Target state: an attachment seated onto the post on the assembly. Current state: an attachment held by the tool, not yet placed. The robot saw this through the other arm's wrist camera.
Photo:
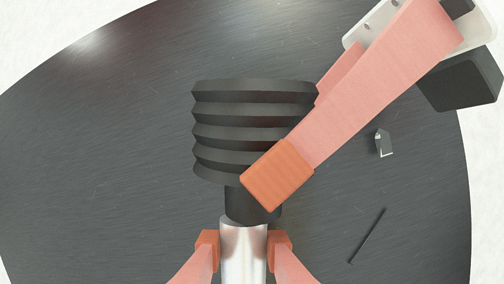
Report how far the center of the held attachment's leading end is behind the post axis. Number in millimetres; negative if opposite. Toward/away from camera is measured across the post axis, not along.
0.3

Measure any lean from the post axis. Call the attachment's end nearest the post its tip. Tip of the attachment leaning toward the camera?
No

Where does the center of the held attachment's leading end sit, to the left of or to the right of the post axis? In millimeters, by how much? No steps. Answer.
Right, 4.9 mm

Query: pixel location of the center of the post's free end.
(243, 218)

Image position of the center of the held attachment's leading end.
(253, 211)

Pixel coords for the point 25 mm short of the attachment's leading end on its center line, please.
(254, 164)

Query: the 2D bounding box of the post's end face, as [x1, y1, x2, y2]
[219, 211, 267, 227]

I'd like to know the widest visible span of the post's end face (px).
48 px

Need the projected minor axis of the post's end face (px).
16 px

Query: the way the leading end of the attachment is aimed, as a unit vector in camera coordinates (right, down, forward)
[-0.01, 0.98, 0.18]

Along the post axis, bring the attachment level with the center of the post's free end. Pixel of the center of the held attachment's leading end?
(253, 218)

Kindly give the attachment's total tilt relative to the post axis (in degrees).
9°
